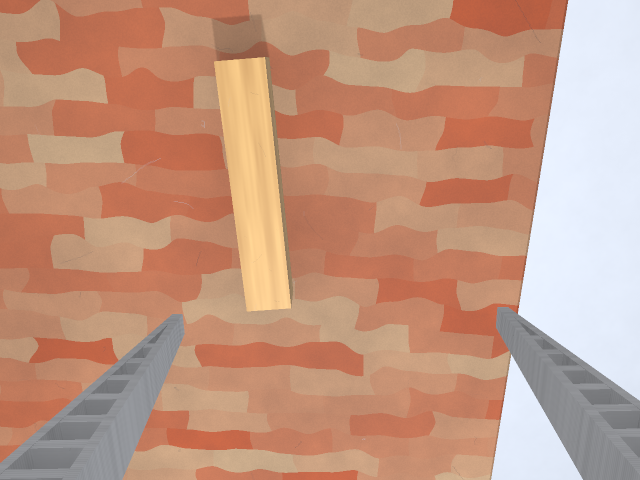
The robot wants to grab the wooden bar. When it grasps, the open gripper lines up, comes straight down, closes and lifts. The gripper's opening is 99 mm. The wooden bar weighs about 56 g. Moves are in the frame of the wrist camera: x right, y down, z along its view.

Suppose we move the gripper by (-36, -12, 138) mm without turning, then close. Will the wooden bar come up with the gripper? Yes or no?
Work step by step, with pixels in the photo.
Open fingertips: (179, 266) and (354, 262)
Their height above the table: 30 mm
Way in: clear.
Between the pads: nothing. They close 4 mm short of it.
Answer: No

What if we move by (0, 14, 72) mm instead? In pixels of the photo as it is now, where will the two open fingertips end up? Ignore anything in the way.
(223, 330) and (445, 326)

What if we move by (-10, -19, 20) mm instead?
(169, 261) and (450, 255)
